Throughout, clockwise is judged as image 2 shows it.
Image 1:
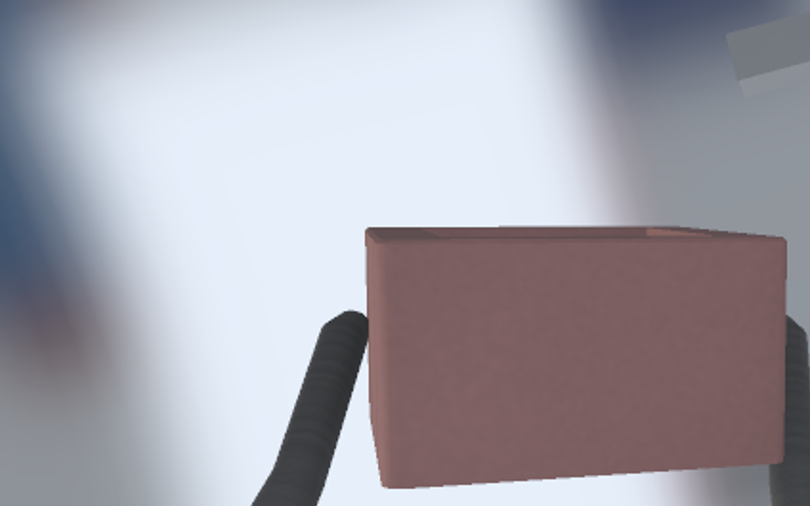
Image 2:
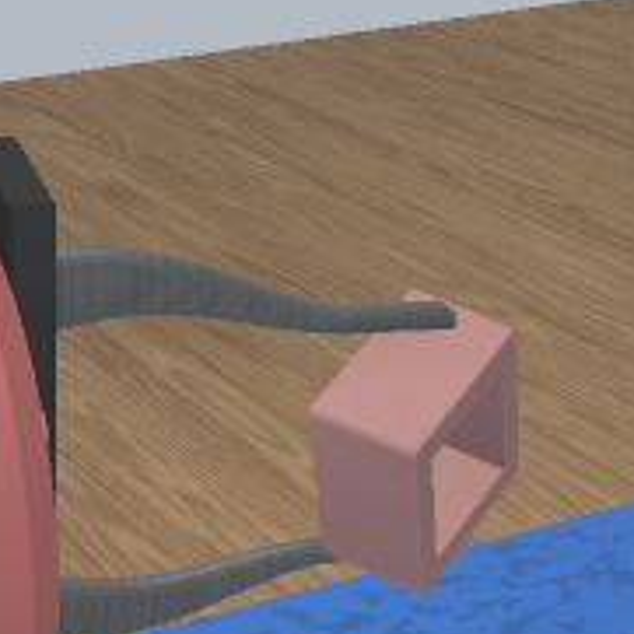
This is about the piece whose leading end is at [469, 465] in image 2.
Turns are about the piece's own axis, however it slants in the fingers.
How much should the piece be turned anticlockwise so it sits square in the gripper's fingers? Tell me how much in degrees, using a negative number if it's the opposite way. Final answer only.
-18.0
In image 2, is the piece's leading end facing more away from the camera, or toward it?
Toward
